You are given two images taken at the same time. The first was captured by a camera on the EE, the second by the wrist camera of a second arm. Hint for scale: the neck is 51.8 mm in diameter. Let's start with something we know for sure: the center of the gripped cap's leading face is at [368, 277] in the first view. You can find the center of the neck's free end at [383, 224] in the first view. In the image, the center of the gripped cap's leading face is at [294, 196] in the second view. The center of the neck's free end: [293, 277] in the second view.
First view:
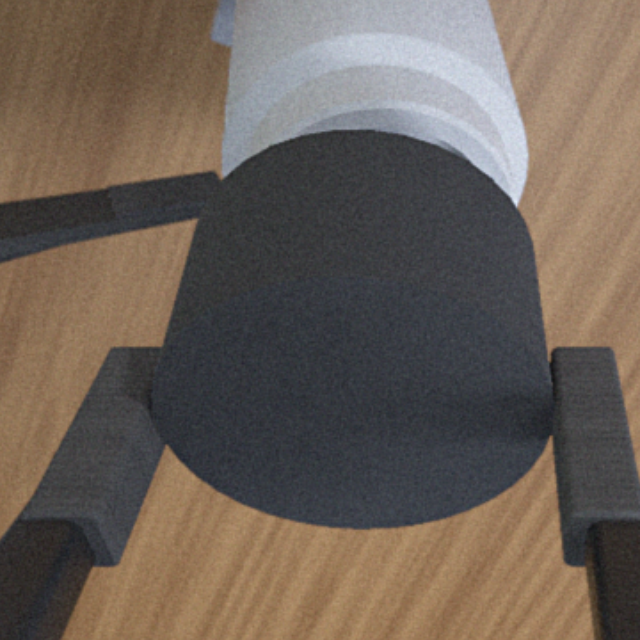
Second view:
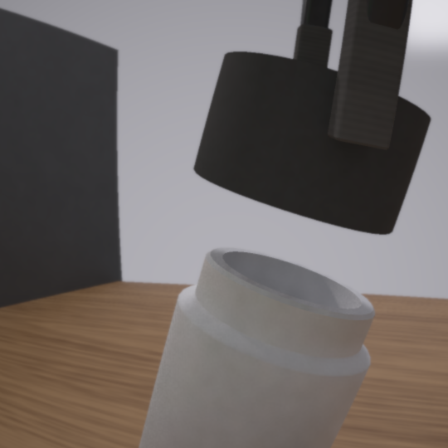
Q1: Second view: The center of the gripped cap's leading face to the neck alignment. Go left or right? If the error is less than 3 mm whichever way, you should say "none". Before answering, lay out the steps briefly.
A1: Leading end at [294, 196], neck at [293, 277]
Gap along the axis ≈ 22.5 mm
Pushed straight on, it lands at [268, 273]
Its miss has a component of 24.5 px left
Scale that way ≈ 3.53 px/mm
Offset = 24.5 / 3.53 = 6.9 mm
=> right
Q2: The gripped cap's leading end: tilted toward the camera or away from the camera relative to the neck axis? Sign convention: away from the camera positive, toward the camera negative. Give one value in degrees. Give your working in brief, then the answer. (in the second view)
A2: Leading end at [294, 196]
30 mm back along its center line: [326, 90]
If it were straight, that would be at [327, 92]
The difference has a component of 2.2 px toward the camera
At about 0.78 px/mm, that's 2.2 / 0.78 = 2.8 mm
Its rear end leans asin(2.8 / 30) = 5° that way, so its leading end points away from the camera
=> +5
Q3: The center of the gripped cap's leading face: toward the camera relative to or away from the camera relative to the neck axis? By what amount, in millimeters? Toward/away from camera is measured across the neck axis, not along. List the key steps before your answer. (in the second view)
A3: The second view: leading end at [294, 196], neck at [293, 277]
The first view: leading end at [368, 277], neck at [383, 224]
Let g be the gap along the axis, d the offset away from the second view's camera, and s the offset to the right in the second view
s ≈ -6.9 mm
In the second view it looks 20.9 mm out along the axis: 0.98 g + 0.21 d + 0.01 s = 20.9
In the first view it looks -3.3 mm across the axis (right is positive): 0.97 d - 0.23 s = -3.3
Solving: g = 22.5 mm, d = -5.0 mm
=> toward, 5.0 mm
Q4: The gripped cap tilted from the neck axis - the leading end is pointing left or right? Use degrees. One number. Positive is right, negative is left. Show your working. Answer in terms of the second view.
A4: Leading end at [294, 196]
30 mm back along its center line: [326, 90]
If it were straight, that would be at [327, 92]
The difference has a component of 1.3 px left
At about 3.8 px/mm, that's 1.3 / 3.8 = 0.3 mm
Its rear end leans asin(0.3 / 30) = 1° that way, so its leading end points right
=> +1
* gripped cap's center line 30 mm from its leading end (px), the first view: [358, 418]
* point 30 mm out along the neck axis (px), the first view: [394, 341]
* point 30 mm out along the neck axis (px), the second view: [326, 178]
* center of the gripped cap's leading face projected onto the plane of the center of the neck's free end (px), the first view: [361, 192]
